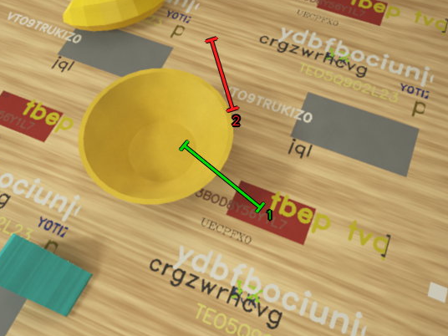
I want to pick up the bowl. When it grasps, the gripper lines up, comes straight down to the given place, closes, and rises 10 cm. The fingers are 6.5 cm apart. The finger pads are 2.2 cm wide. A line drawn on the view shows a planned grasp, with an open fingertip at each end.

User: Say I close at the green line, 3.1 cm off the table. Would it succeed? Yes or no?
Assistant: No
